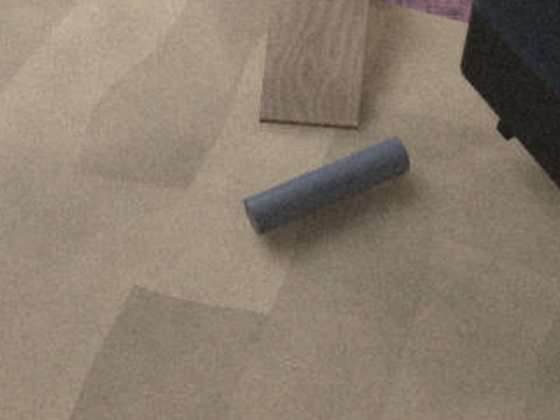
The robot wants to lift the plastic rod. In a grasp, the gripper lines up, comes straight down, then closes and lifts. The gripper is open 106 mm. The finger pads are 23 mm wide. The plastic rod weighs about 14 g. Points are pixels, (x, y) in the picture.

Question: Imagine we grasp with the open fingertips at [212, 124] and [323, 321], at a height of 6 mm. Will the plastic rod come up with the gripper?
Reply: Yes
